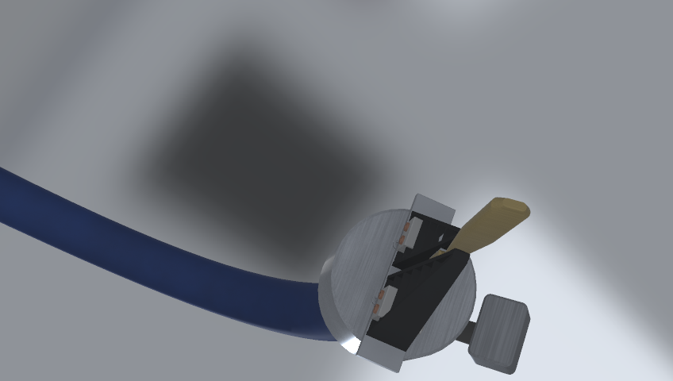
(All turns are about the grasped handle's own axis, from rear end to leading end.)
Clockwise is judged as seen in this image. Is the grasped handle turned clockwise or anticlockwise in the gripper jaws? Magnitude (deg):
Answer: 8.0° anticlockwise
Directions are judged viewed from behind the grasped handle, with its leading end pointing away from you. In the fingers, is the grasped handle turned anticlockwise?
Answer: No
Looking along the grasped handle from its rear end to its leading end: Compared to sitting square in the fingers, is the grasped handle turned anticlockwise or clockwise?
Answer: Clockwise
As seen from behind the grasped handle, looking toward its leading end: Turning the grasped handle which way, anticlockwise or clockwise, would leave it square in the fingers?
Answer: Anticlockwise
